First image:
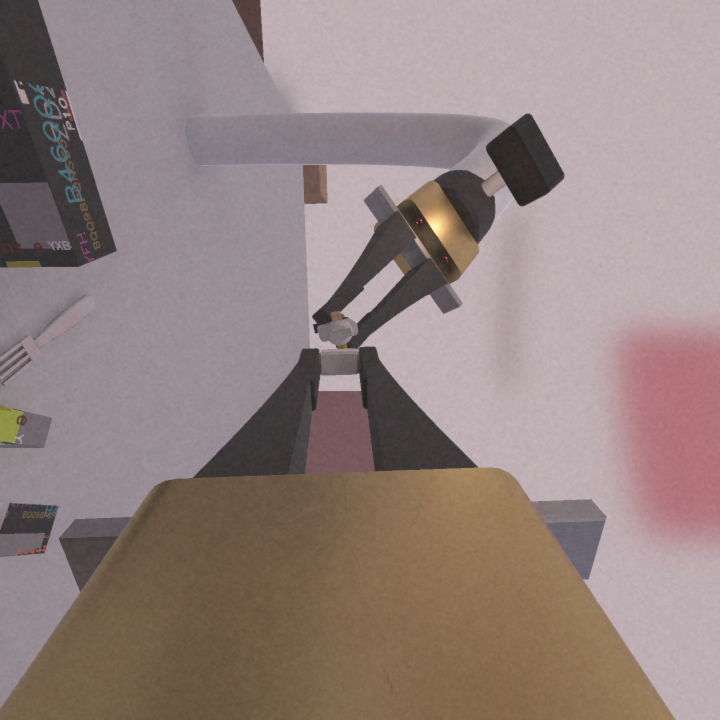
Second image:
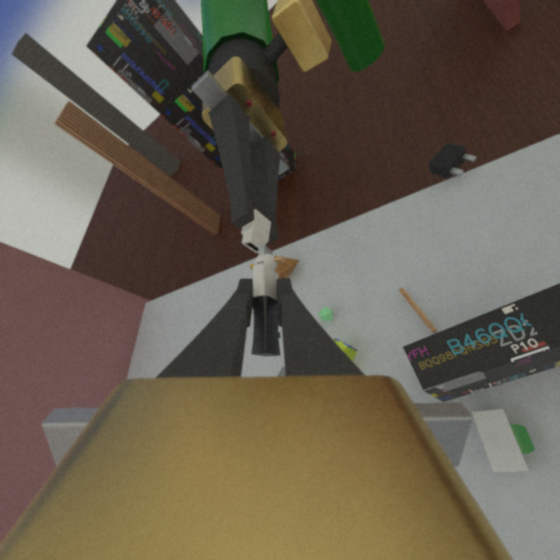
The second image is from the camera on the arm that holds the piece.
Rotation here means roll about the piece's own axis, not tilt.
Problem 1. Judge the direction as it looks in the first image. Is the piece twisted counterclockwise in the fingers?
no
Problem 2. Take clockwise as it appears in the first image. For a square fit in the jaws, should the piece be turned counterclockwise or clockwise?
counterclockwise
